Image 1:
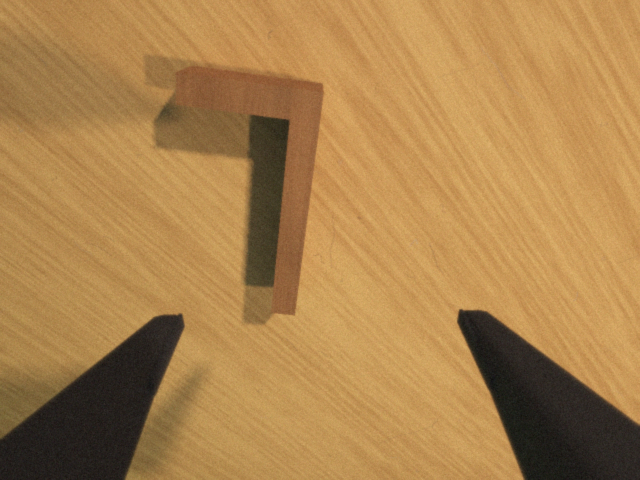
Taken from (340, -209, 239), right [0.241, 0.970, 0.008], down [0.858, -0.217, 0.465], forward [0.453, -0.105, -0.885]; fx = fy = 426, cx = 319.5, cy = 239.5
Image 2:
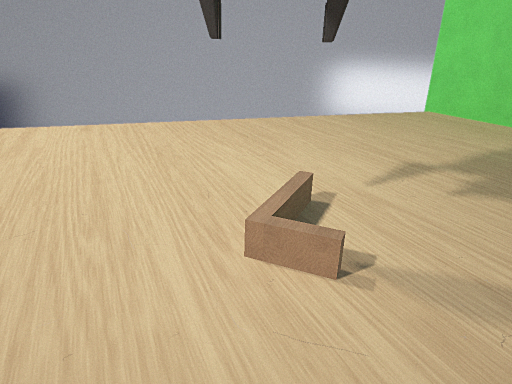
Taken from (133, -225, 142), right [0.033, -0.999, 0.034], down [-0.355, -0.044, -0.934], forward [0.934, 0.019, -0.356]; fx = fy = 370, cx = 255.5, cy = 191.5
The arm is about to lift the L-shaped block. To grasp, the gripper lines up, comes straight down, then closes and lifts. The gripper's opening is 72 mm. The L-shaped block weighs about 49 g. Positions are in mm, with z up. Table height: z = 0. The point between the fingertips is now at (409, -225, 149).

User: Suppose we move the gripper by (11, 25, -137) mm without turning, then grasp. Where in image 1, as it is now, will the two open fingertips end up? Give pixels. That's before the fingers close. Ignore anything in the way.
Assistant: (302, 169) and (432, 167)

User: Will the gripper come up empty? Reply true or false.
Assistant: true

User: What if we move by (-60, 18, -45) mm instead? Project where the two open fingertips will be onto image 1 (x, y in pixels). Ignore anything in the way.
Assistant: (204, 46) and (455, 42)

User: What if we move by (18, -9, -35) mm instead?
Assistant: (207, 303) and (409, 300)
